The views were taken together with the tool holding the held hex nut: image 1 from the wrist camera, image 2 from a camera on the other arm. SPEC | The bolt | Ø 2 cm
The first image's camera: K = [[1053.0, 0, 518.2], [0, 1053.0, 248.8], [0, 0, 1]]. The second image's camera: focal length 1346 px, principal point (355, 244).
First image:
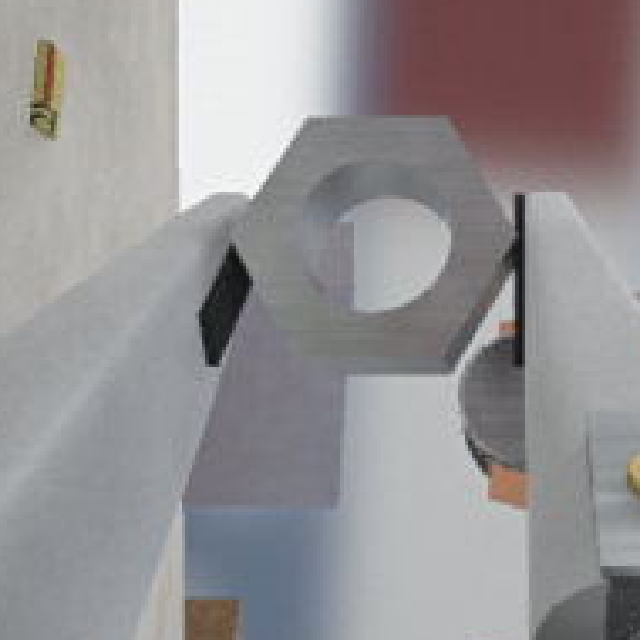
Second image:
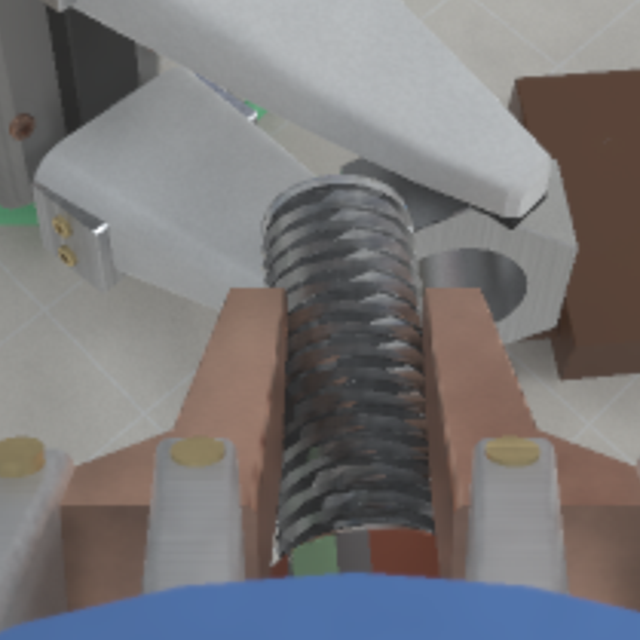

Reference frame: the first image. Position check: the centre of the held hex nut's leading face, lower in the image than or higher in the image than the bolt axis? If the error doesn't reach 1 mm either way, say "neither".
Higher
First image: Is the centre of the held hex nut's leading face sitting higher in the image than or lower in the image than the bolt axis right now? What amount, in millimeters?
18.5 mm higher
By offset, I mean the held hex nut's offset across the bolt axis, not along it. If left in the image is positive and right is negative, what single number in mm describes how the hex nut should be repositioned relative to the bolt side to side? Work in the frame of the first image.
-19.8 mm
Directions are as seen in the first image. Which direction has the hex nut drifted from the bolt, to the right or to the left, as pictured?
It has drifted to the left.
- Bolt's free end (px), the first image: (526, 396)
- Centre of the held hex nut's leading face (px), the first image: (388, 264)
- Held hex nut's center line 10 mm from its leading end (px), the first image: (379, 247)
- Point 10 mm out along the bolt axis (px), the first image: (526, 387)
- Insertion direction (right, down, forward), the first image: [0.00, 0.24, 0.97]
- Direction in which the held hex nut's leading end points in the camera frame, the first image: [0.00, 0.24, 0.97]
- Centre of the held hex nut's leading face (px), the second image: (457, 293)
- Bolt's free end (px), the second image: (336, 221)
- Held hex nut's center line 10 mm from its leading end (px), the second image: (449, 240)
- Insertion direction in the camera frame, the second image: [0.08, 0.77, -0.64]
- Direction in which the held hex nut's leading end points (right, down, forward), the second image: [0.08, 0.77, -0.64]
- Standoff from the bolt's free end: 2.8 mm
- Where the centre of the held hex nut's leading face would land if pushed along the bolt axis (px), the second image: (460, 308)
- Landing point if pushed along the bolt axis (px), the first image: (391, 269)
